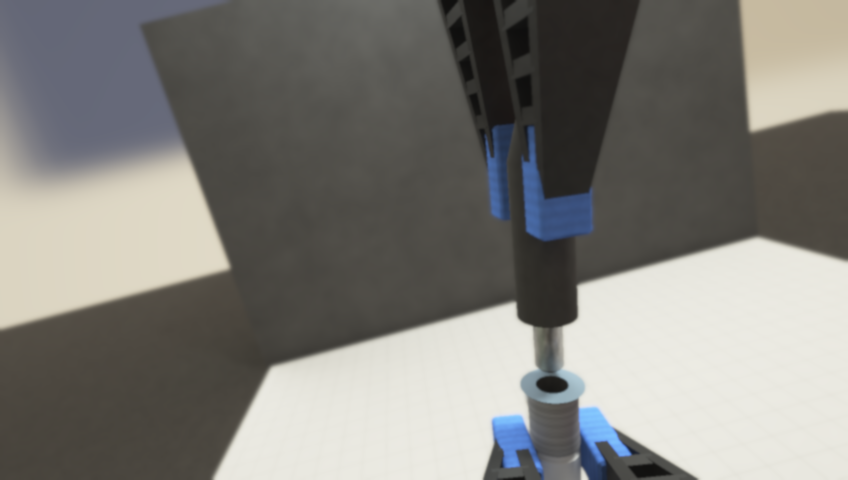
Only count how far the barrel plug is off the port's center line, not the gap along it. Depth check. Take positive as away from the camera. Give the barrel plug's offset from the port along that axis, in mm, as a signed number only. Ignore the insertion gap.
+3.2
